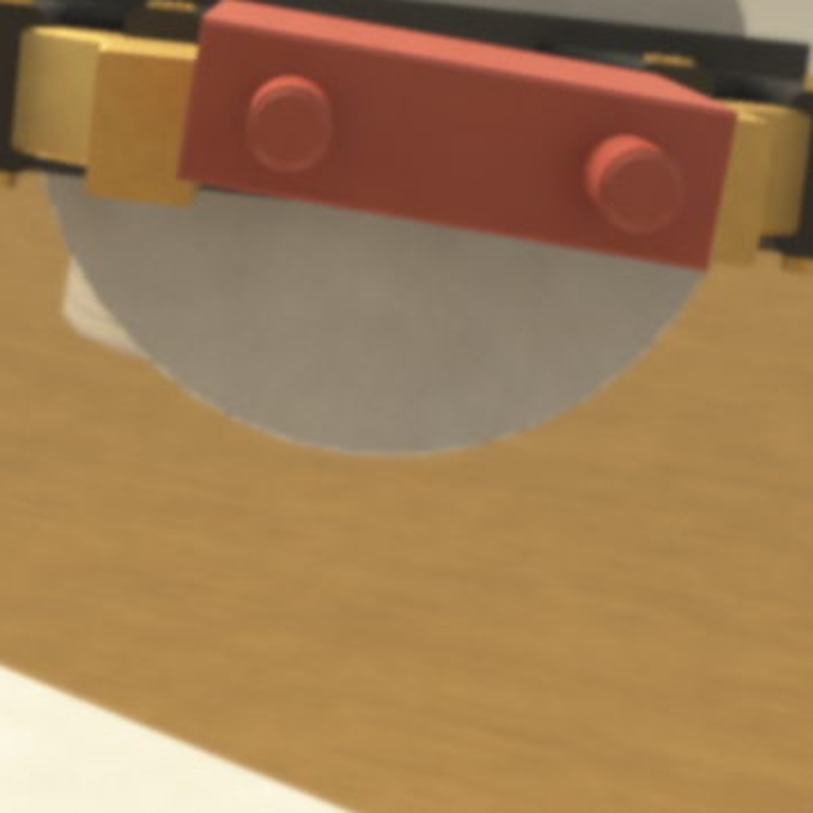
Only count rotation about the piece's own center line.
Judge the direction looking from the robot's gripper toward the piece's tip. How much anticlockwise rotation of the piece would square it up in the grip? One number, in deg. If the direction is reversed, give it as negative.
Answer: -4

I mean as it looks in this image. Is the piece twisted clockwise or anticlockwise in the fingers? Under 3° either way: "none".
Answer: clockwise

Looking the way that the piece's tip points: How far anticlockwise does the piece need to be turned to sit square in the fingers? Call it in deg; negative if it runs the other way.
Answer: -4

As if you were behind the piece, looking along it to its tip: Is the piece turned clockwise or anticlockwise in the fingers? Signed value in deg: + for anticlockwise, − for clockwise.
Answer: 4
